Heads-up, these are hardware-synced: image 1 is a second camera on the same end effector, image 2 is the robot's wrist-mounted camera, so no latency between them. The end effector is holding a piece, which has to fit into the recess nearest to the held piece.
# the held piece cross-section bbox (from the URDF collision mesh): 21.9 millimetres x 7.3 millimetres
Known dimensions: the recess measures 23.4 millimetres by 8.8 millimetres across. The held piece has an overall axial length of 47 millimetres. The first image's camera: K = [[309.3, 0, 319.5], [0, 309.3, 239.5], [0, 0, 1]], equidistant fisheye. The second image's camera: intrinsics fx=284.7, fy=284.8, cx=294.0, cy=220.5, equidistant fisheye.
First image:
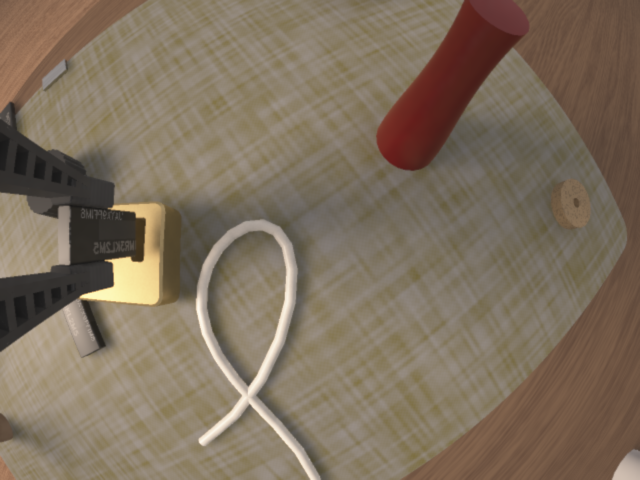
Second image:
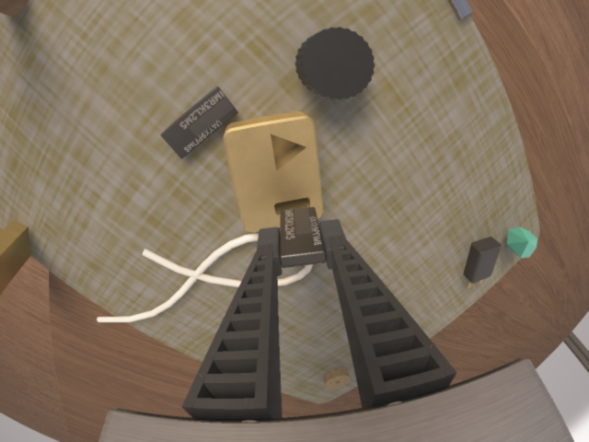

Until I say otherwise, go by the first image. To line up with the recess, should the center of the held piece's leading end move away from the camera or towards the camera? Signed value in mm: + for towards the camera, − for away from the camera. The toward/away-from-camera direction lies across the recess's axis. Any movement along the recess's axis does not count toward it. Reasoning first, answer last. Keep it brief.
The first image: leading end at [130, 234], recess at [138, 239]
The second image: leading end at [298, 213], recess at [292, 206]
Let g be the gap along the axis, d the offset away from the first image's camera, and s the offset downward in the first image
s ≈ -1.9 mm
In the first image it looks 4.6 mm out along the axis: 0.54 g + 0.84 d + 0.01 s = 4.6
In the second image it looks 5.5 mm out along the axis: 0.46 g - 0.83 d - 0.31 s = 5.5
Solving: g = 9.5 mm, d = -0.6 mm
So: -0.6
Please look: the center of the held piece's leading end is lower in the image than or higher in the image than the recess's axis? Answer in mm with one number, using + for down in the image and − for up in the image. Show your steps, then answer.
Leading end at [130, 234], recess at [138, 239]
Gap along the axis ≈ 9.5 mm
Pushed straight in, it lands at [139, 236]
Its miss has a component of 3.6 px up in the image
Scale that way ≈ 1.93 px/mm
Offset = 3.6 / 1.93 = 1.9 mm
So: -1.9
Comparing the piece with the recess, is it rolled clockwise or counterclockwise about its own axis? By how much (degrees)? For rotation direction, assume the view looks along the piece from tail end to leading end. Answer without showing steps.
clockwise, 1°
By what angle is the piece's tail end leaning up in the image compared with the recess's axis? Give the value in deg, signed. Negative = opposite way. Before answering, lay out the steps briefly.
Leading end at [130, 234]
30 mm back along its center line: [92, 234]
If it were straight, that would be at [93, 225]
The difference has a component of 9.4 px down in the image
At about 2.45 px/mm, that's 9.4 / 2.45 = 3.8 mm
Its tail end leans asin(3.8 / 30) = 7° that way, so its leading end points up in the image
So: -7
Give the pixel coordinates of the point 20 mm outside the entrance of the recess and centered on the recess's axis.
[116, 235]
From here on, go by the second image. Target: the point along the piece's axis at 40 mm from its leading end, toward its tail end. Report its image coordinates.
[302, 251]
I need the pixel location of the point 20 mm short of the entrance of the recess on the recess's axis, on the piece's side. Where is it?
[298, 221]
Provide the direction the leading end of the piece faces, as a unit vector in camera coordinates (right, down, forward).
[-0.04, -0.49, 0.87]
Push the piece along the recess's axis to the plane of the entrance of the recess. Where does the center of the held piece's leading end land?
[295, 207]
